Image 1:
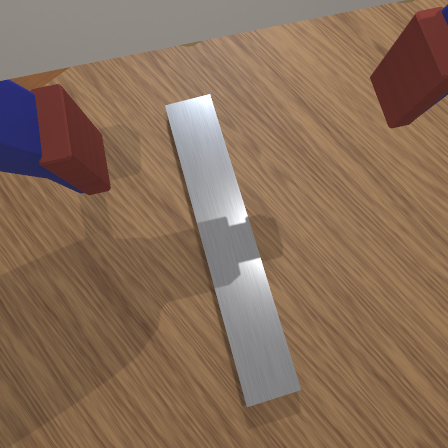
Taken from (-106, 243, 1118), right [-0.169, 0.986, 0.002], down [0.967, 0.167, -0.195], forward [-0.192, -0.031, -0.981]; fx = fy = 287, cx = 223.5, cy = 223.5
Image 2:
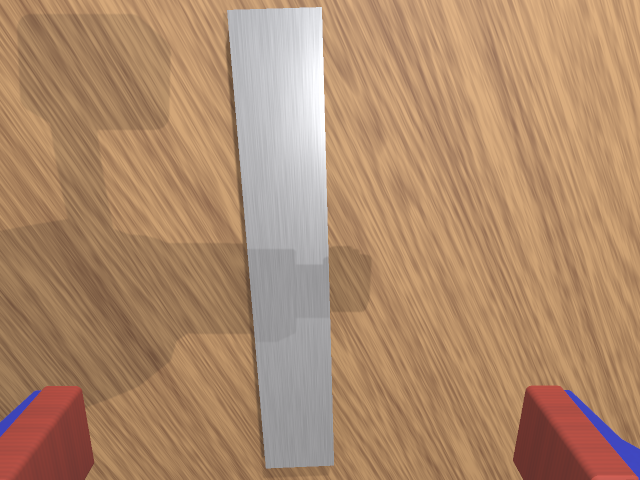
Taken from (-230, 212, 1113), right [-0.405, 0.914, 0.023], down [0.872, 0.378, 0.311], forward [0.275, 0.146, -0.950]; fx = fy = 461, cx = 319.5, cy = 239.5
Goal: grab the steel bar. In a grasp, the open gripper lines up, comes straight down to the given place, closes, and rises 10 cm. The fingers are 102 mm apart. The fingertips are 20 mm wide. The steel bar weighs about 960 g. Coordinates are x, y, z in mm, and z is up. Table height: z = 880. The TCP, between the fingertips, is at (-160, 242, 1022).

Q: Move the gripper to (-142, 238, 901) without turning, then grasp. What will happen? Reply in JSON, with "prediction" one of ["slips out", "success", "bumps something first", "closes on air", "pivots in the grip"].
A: {"prediction": "closes on air"}

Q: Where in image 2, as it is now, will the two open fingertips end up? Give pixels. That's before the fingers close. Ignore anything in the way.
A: (182, 281) and (388, 282)

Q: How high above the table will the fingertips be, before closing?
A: 21 mm

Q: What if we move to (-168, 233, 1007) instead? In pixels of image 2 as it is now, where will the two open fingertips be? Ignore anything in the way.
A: (92, 350) and (481, 351)

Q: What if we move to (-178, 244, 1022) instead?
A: (121, 370) and (567, 370)
